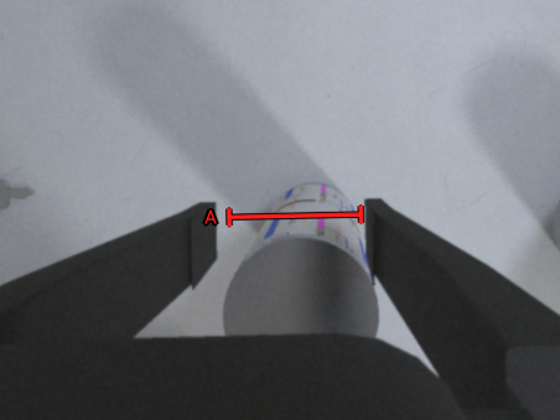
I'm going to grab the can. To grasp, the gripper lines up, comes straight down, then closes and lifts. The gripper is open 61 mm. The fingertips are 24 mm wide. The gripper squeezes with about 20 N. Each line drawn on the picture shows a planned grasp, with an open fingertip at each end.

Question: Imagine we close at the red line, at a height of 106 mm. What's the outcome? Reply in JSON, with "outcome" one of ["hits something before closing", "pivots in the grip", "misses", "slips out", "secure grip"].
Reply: {"outcome": "slips out"}
